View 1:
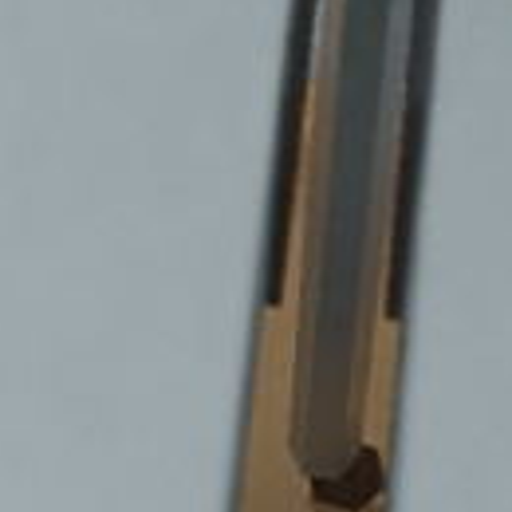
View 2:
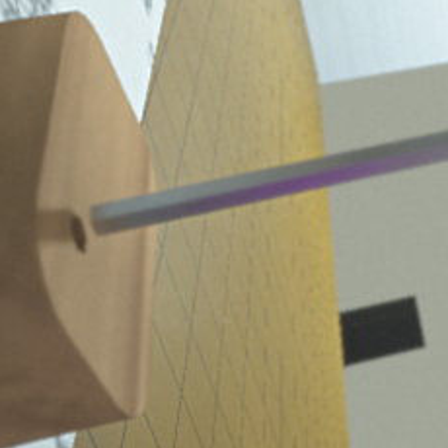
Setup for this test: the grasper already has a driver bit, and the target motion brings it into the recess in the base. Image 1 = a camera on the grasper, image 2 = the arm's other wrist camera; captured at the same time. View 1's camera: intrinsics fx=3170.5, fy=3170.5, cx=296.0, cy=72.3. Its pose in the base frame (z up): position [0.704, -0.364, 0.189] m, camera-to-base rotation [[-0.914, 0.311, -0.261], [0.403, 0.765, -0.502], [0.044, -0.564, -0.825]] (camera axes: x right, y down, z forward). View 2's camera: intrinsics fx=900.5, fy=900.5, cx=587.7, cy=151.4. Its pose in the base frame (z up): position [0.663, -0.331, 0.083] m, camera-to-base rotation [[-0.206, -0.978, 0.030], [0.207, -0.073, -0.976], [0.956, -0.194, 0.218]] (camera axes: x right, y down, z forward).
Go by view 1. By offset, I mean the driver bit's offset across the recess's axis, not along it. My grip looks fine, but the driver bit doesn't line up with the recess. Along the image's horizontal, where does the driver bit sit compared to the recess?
To the left of it.

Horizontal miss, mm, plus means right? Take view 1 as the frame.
-1.2 mm

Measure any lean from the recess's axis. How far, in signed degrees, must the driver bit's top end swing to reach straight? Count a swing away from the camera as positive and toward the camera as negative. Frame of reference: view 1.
+1.6°

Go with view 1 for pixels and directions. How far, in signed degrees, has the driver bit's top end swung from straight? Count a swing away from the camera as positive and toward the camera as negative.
-1.6°

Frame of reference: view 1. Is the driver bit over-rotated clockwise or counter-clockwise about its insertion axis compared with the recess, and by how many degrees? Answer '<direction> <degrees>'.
counter-clockwise 12.3

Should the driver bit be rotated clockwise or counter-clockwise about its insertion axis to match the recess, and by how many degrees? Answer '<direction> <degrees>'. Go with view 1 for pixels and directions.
clockwise 12.3
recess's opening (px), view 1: (346, 474)
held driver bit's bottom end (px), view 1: (323, 451)
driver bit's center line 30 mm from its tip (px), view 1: (356, 113)
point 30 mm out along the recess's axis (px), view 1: (389, 125)
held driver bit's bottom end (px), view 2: (95, 221)
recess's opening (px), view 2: (78, 233)
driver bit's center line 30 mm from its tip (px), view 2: (412, 153)
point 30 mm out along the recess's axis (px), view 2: (401, 169)
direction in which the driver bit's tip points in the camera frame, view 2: [-0.96, 0.21, -0.20]
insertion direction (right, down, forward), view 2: [-0.96, 0.19, -0.22]
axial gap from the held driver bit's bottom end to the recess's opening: 1.4 mm
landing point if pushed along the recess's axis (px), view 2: (80, 224)
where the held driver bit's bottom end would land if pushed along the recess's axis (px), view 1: (322, 465)

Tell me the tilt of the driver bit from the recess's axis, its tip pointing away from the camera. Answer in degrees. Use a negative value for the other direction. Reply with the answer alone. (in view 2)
1.1

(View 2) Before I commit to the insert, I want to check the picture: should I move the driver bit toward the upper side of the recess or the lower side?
Move it toward the lower side in the picture.

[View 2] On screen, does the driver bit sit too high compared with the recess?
Yes
